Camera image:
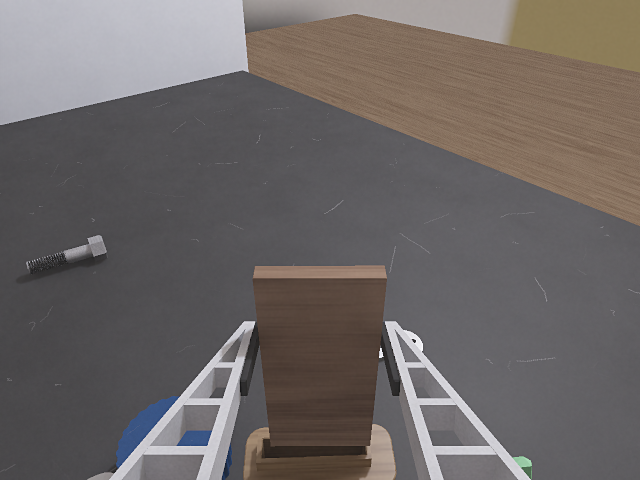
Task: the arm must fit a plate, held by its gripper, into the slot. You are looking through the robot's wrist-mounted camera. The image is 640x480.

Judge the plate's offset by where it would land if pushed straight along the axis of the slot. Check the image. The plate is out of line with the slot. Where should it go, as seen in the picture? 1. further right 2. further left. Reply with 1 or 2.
2

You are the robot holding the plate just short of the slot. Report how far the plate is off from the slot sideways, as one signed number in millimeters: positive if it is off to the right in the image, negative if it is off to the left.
+2.9 mm

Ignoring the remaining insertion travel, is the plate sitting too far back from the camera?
Yes.

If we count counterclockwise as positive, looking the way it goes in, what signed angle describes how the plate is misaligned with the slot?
-2°

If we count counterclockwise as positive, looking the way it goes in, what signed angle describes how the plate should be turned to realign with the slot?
2°
